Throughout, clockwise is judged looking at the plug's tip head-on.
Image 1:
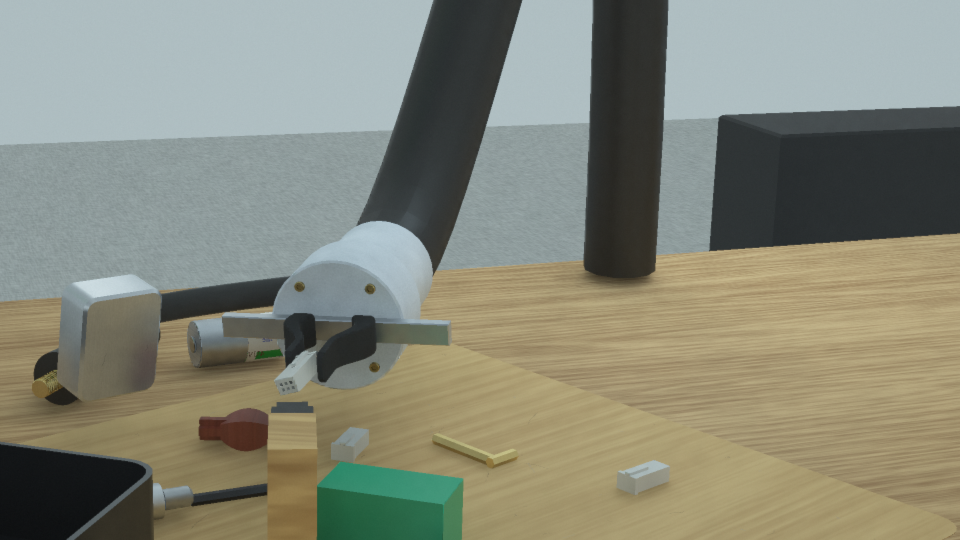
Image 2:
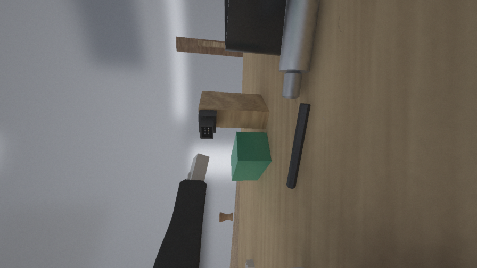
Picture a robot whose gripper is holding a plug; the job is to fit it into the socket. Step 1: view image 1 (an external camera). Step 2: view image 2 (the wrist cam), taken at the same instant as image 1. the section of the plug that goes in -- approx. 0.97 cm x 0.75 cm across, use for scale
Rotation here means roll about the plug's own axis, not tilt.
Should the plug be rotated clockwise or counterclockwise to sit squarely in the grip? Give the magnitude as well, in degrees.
19 degrees clockwise
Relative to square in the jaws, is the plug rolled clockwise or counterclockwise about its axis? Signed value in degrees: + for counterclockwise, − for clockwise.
19
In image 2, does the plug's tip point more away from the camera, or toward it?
away
